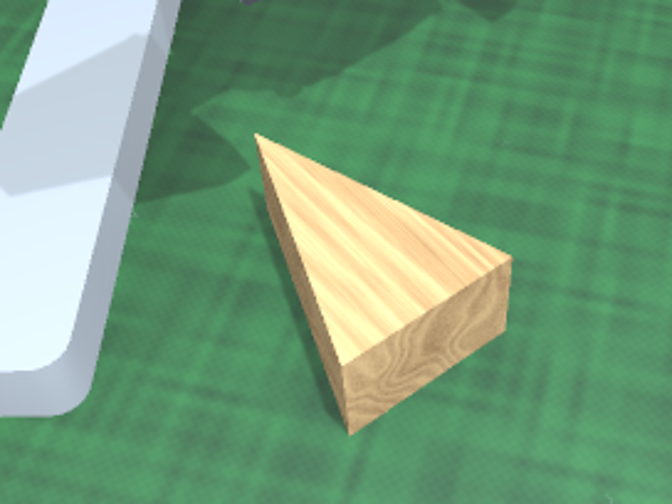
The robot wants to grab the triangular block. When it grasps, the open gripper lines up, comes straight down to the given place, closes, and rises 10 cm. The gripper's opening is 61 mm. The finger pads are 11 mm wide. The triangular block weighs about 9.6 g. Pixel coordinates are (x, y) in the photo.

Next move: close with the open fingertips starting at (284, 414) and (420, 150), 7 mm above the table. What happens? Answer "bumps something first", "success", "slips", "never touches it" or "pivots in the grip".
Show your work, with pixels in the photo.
Way in: clear.
The fingers overlap it by 13 mm from their tips.
Width at the pads: 22 mm
Once gripped, the pads press on it about 20° from head-on.
Weight: about 9.6 g
Center of mass: (369, 283), 4 mm horizontally from the middle of where it's gripped
The pads can hold that.
Answer: success
